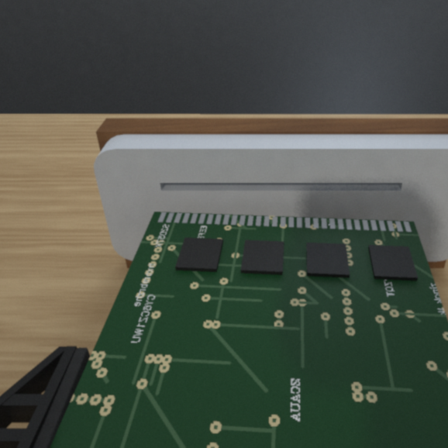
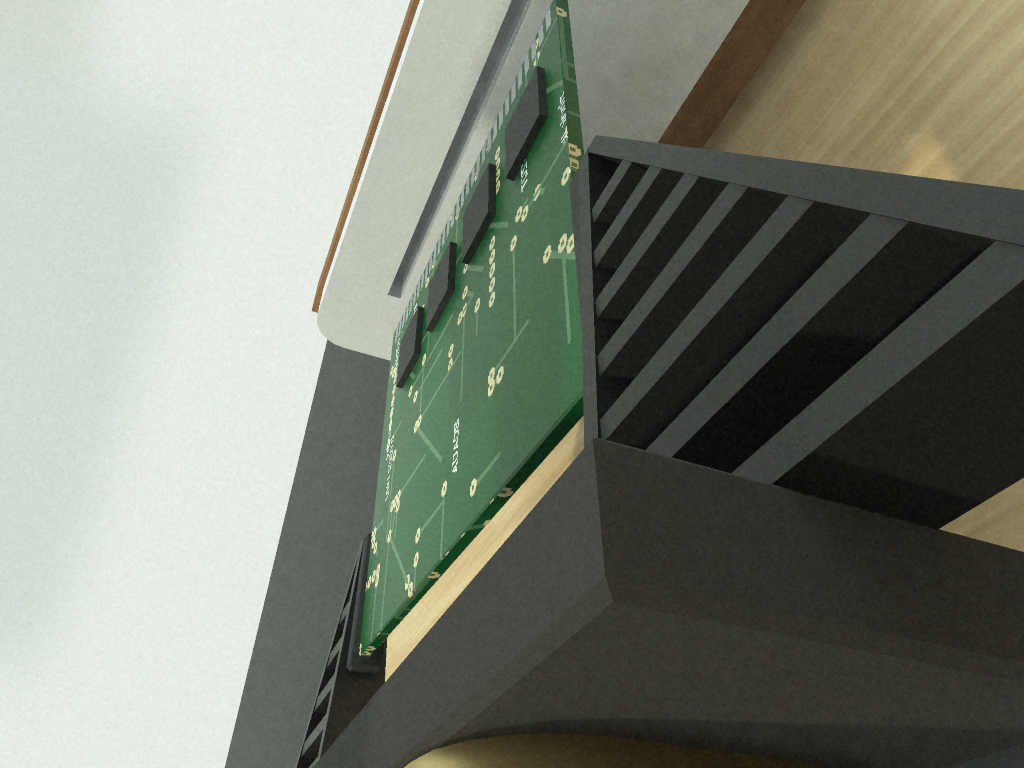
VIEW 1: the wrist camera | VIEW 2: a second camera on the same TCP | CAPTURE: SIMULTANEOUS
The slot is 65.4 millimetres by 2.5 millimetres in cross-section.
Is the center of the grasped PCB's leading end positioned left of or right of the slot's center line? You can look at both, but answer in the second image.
right
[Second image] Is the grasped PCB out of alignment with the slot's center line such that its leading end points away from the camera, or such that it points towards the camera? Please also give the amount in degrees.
towards, 4°
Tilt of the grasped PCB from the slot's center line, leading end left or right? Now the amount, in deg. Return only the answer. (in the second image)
left, 1°
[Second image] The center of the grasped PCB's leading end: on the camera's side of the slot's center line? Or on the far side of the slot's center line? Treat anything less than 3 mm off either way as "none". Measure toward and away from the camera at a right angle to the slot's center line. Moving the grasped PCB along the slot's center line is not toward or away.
none
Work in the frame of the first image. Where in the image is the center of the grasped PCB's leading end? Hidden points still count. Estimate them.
[282, 218]
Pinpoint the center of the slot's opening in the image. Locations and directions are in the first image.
[281, 186]
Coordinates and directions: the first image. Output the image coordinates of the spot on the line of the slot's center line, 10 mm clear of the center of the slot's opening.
[282, 209]
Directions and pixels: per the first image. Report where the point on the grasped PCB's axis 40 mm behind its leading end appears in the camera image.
[274, 373]
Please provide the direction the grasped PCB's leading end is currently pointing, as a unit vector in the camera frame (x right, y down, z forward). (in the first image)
[0.06, -0.53, 0.85]
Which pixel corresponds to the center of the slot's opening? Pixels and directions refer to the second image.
[456, 152]
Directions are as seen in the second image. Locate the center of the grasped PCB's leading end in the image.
[462, 200]
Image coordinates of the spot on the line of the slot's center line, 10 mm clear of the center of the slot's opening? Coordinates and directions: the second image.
[452, 191]
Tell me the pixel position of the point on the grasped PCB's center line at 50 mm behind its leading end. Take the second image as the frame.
[449, 509]
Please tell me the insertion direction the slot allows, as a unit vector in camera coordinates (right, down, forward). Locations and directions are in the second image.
[0.00, -0.75, 0.66]
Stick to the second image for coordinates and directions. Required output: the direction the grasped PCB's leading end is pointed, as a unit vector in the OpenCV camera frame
[-0.01, -0.80, 0.60]
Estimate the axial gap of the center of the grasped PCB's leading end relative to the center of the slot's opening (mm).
11.4 mm
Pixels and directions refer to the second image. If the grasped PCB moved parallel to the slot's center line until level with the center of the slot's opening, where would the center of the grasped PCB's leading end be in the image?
[465, 156]
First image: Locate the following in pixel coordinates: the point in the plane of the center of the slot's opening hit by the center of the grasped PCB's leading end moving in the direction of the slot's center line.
[281, 191]
